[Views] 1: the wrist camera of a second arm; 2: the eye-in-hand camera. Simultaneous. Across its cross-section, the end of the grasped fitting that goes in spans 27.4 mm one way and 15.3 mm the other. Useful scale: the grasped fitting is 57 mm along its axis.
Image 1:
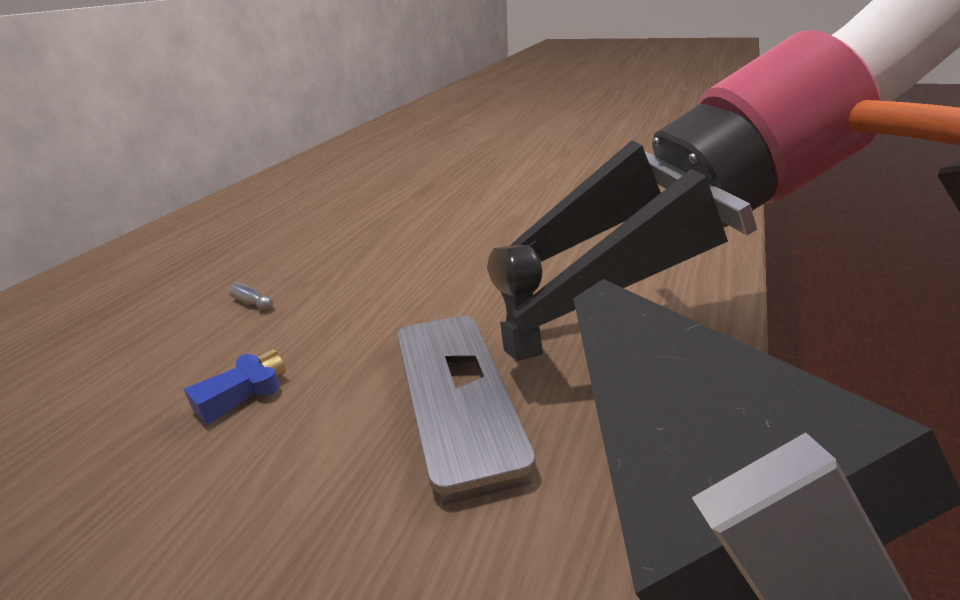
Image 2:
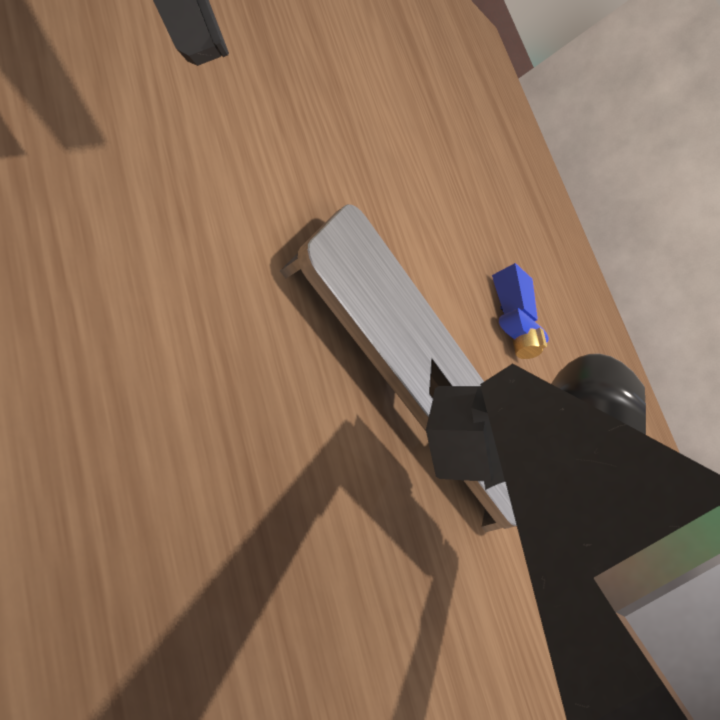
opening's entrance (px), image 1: (464, 368)
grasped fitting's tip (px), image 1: (524, 353)
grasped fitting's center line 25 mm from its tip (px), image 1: (518, 307)
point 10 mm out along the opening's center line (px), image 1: (463, 353)
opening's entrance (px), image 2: (449, 400)
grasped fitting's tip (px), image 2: (436, 438)
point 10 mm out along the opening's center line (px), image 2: (473, 390)
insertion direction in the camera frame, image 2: [-0.74, 0.38, 0.55]
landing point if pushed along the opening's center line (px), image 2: (418, 445)
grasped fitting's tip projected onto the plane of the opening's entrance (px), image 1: (524, 364)

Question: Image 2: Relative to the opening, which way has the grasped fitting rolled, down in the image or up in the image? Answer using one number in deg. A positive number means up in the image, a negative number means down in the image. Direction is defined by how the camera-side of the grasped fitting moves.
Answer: 1

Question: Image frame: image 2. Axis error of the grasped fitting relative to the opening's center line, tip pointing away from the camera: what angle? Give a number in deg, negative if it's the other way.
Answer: -12

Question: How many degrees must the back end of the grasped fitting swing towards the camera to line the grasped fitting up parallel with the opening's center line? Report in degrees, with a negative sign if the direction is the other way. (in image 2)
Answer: 12

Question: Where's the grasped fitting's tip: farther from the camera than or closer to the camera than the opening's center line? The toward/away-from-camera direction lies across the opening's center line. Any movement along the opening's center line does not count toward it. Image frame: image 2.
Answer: closer

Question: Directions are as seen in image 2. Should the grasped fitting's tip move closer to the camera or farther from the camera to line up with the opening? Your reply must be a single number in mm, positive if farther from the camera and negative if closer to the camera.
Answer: 30.3

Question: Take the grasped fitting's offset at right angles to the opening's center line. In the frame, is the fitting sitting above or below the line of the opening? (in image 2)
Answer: Below
